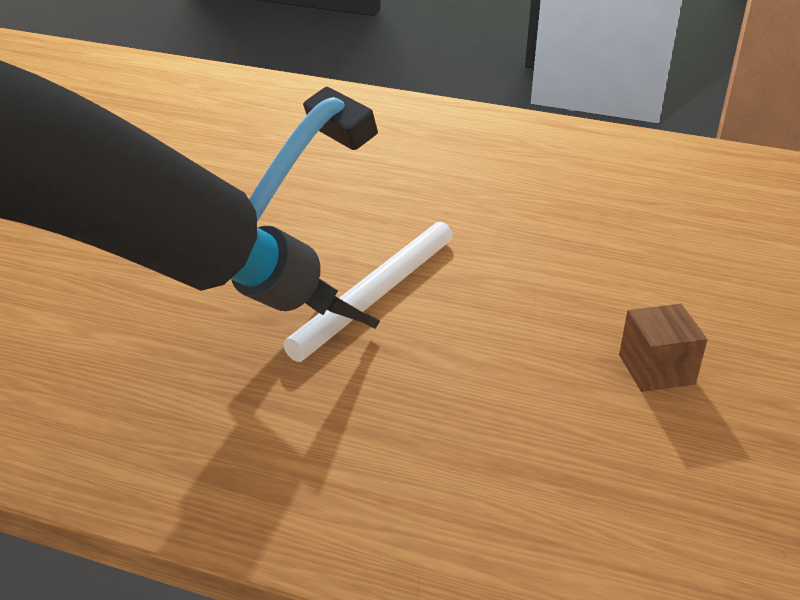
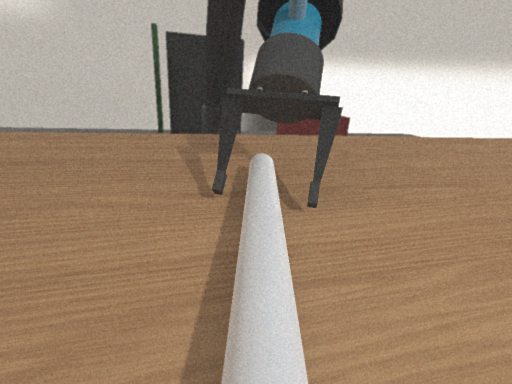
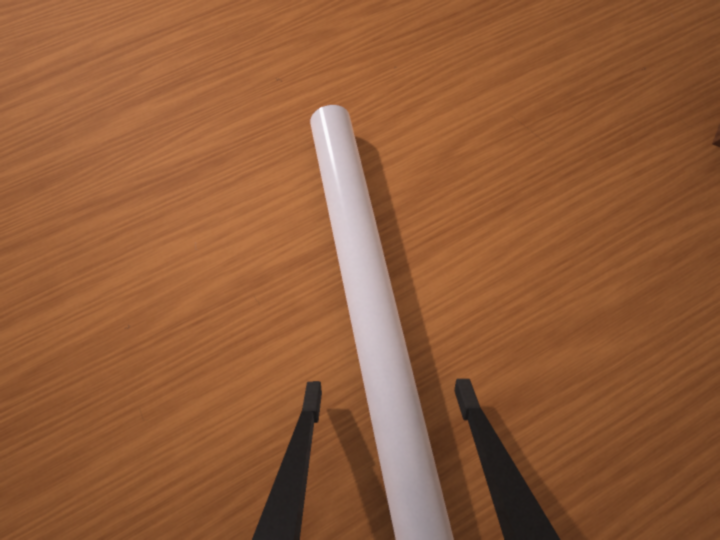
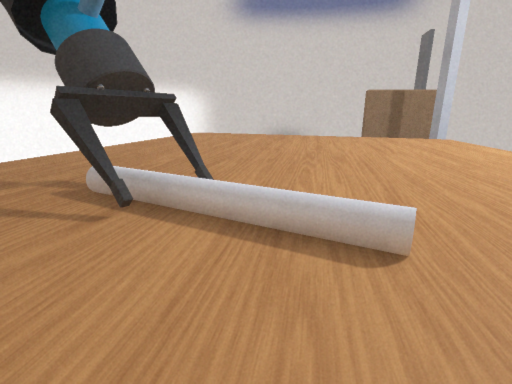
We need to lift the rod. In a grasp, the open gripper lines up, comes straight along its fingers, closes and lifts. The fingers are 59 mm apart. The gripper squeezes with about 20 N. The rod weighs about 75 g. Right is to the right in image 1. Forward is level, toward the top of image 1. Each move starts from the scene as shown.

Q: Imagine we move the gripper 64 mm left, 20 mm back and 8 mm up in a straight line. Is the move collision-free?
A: No

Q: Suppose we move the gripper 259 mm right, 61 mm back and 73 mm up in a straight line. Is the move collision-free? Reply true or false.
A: false

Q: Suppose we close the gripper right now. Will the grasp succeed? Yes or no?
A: Yes

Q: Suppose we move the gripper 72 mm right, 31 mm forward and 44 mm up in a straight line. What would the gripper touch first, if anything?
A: Nothing

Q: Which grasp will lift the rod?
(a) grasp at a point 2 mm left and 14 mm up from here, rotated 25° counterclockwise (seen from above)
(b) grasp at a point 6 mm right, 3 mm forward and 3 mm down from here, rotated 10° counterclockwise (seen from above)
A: (b)

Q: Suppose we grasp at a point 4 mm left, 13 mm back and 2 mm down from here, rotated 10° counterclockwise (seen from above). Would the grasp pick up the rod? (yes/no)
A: yes

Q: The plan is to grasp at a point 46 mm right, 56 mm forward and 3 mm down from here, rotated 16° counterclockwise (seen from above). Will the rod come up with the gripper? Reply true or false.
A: true

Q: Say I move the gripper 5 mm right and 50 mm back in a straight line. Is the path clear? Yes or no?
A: No

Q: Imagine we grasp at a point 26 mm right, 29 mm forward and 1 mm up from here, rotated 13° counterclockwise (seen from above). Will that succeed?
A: Yes

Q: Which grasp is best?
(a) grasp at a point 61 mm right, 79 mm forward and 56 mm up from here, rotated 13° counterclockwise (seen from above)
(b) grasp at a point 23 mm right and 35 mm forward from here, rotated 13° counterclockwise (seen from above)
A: (b)
